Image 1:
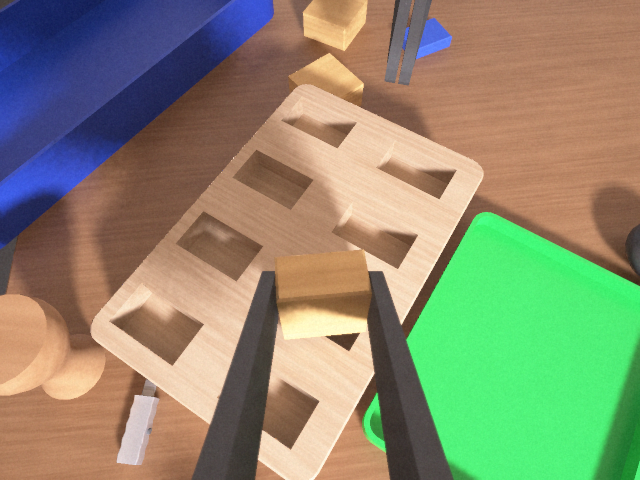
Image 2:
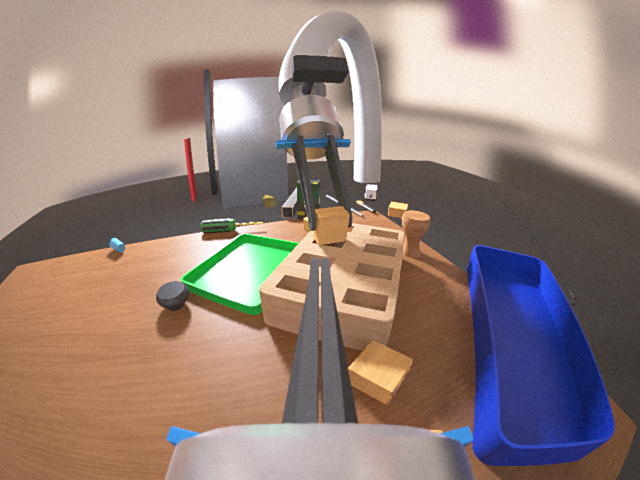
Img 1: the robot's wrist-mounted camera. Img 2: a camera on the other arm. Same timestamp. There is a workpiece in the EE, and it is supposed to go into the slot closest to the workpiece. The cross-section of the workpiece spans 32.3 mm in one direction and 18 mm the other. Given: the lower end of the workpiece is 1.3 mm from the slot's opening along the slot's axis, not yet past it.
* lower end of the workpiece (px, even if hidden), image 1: [322, 316]
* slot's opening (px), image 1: [326, 309]
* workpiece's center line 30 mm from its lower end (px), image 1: [322, 280]
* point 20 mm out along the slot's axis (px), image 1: [326, 293]
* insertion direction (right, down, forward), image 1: [0.00, 0.44, 0.90]
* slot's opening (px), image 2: [329, 241]
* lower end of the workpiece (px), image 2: [329, 239]
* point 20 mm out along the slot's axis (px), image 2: [329, 224]
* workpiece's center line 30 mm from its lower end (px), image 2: [331, 215]
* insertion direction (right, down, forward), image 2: [-0.01, 0.89, 0.45]
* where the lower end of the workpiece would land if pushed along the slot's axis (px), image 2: [329, 240]
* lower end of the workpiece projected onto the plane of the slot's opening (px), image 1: [322, 316]
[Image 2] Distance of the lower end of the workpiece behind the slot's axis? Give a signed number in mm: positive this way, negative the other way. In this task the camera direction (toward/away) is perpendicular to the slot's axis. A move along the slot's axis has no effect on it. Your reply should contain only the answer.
3
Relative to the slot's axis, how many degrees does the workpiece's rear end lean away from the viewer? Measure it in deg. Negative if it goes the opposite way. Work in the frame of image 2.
-8
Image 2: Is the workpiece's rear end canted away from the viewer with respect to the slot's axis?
no
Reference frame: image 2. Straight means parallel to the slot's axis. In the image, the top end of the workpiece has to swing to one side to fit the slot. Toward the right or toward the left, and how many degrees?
Toward the left, 3°
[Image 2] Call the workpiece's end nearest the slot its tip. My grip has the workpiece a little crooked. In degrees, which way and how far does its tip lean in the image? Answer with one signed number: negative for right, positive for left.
3°
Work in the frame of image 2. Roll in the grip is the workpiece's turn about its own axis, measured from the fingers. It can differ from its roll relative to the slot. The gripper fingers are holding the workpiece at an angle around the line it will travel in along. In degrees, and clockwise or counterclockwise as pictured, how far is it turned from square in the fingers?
6 degrees, counterclockwise
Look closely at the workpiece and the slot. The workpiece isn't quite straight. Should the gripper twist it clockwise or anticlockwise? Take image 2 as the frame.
clockwise
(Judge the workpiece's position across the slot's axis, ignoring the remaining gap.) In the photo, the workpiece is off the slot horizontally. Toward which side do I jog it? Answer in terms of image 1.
The right side
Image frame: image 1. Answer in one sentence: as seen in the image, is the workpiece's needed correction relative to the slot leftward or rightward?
Its needed correction is rightward.
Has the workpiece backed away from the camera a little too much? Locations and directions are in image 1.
No
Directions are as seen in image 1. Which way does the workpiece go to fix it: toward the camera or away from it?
Away from the camera, 3 mm.
